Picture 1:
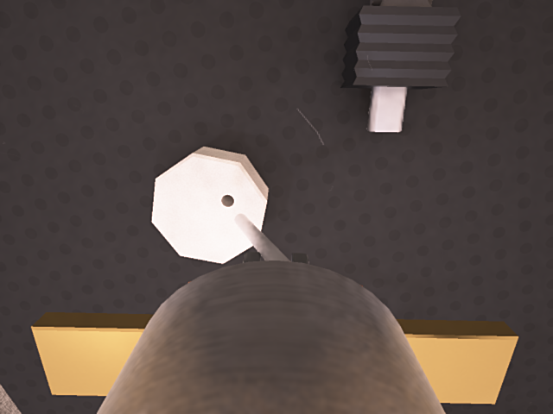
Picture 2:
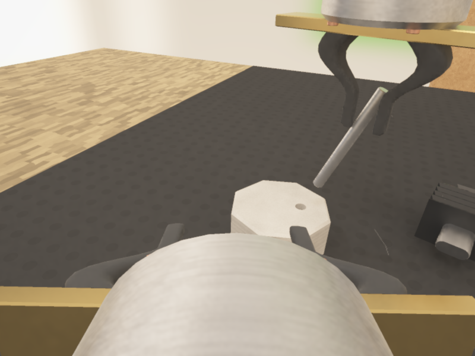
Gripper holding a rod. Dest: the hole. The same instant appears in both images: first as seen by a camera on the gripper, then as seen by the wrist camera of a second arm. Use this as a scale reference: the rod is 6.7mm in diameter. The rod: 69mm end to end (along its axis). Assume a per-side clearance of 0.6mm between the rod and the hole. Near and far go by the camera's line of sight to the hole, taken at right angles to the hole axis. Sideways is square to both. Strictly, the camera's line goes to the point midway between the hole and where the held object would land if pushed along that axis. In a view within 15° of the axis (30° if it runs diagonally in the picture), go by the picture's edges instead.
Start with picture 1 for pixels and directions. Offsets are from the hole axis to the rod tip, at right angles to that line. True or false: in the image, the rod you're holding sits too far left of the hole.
False
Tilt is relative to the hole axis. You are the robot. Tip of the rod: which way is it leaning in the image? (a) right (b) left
b
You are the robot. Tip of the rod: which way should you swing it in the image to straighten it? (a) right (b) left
a
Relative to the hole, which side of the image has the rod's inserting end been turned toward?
Left
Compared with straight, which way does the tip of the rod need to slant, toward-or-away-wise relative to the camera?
Toward the camera
